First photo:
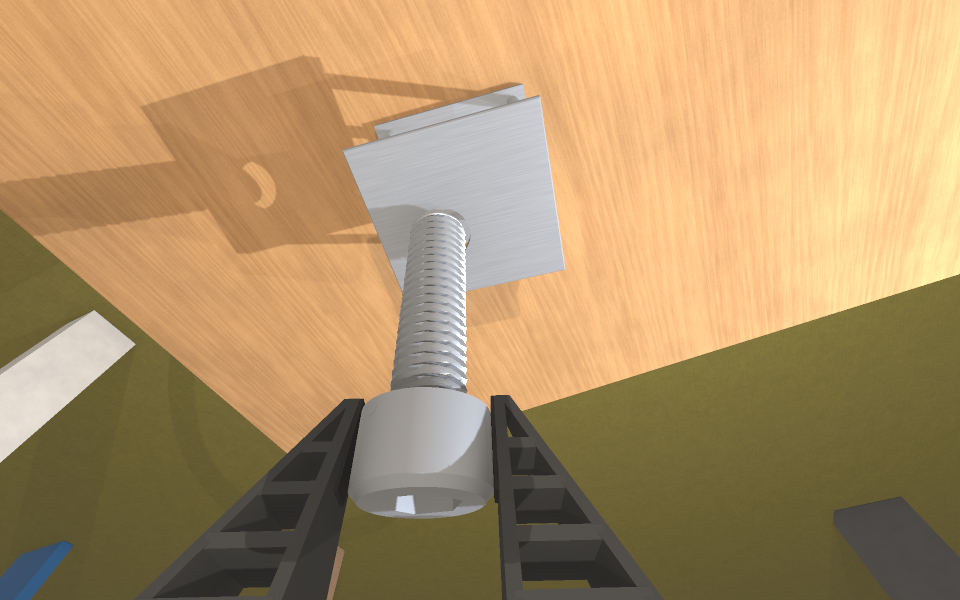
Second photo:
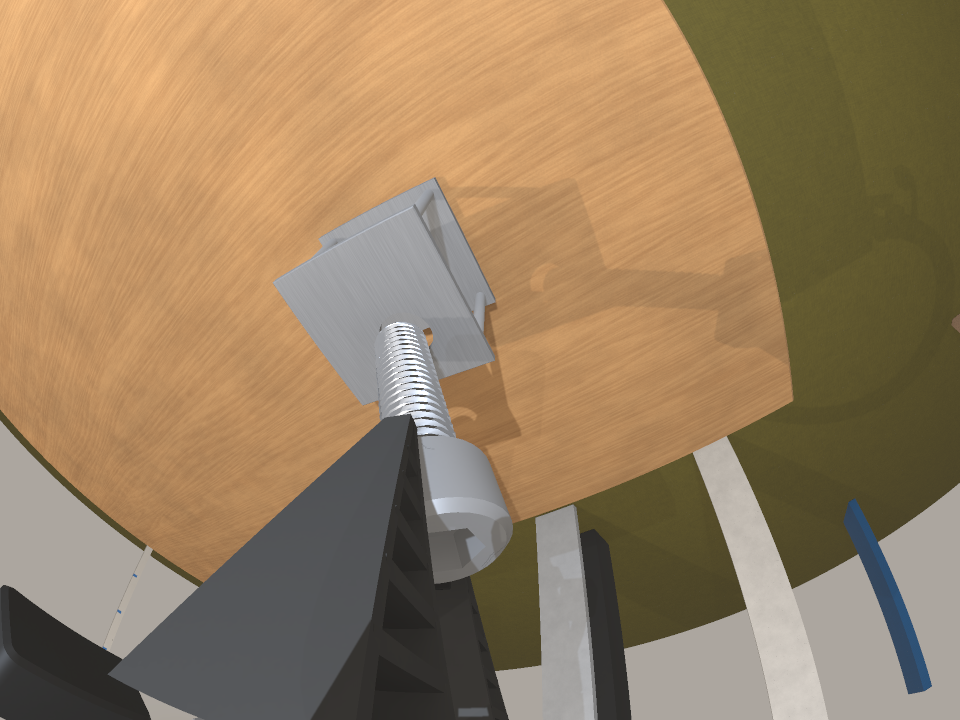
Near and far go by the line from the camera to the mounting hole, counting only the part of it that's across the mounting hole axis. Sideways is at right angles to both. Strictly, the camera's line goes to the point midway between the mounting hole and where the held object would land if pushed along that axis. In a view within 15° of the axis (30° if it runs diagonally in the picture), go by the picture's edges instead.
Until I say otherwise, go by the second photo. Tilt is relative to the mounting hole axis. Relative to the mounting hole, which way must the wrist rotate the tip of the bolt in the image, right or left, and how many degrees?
Right, 14 degrees
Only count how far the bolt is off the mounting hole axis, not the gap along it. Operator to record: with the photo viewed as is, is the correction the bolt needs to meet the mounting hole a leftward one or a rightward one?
Rightward
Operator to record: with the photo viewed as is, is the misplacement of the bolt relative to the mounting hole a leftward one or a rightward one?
Leftward
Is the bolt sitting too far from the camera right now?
Yes
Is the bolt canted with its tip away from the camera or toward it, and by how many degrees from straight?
Tip away from the camera, 10°
